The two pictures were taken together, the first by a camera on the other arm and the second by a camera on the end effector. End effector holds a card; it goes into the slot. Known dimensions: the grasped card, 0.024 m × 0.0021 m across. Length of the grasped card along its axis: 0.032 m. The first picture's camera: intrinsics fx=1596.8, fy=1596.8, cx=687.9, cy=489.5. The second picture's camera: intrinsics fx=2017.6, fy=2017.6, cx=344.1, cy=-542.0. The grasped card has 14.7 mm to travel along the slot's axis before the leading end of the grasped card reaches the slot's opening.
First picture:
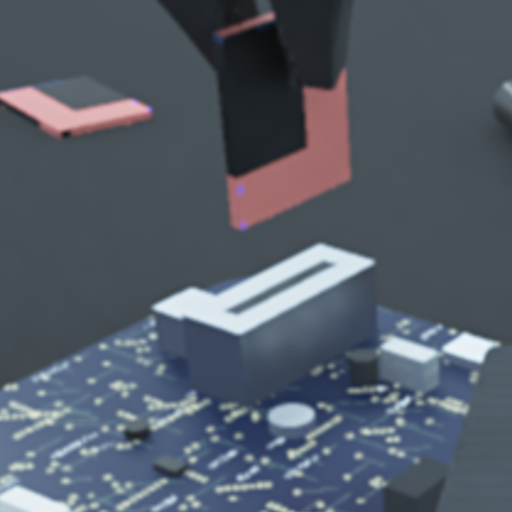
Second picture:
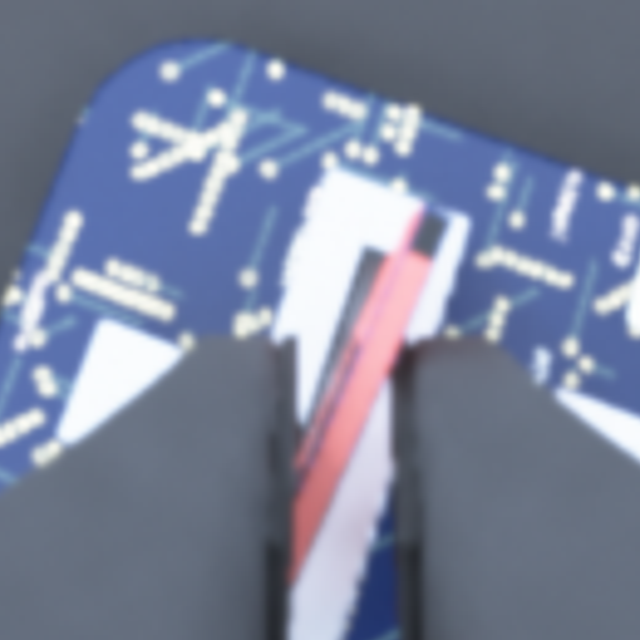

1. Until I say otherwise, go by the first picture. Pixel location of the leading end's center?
(293,202)
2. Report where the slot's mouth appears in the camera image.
(282,286)
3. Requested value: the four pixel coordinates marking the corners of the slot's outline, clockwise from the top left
(222,311), (323,259), (338,264), (237,316)
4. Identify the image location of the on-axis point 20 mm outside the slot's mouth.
(272,173)
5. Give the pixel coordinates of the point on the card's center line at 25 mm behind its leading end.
(282,57)
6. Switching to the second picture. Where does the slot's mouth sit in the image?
(329,406)
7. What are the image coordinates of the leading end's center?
(352,375)
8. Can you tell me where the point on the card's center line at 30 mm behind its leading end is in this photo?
(354,404)
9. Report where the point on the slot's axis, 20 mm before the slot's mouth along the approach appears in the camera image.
(315,394)
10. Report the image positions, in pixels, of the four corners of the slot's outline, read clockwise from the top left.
(362,240), (400,254), (293,583), (253,566)
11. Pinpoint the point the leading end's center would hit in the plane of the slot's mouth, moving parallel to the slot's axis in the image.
(359,385)
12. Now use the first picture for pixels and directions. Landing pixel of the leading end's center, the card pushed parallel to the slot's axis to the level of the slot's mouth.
(299,284)
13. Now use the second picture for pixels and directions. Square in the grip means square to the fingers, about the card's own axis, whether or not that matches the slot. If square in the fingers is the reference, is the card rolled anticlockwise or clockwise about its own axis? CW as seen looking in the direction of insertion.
Clockwise
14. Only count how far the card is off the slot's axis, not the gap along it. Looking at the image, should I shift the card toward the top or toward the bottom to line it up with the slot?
Shift it toward the bottom of the image.
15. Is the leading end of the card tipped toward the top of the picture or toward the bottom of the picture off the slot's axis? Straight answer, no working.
Up
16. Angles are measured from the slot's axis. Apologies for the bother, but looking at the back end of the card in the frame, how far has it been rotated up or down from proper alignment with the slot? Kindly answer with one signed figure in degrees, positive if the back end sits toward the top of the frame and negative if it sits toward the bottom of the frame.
-6°
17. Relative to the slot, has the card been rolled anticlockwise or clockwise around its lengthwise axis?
Clockwise
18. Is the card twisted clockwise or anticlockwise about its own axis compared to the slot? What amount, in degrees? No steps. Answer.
Clockwise, 6°
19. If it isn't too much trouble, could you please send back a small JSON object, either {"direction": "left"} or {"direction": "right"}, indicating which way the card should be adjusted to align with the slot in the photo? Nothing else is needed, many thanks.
{"direction": "left"}
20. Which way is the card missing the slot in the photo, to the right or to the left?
It's missing it to the right.
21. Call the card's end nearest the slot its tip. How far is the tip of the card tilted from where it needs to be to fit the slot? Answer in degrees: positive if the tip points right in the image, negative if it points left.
-2°
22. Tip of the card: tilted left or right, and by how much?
Left by 2°
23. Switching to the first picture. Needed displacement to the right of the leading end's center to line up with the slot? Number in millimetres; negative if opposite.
-3
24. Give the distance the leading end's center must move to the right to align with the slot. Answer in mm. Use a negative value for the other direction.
-3
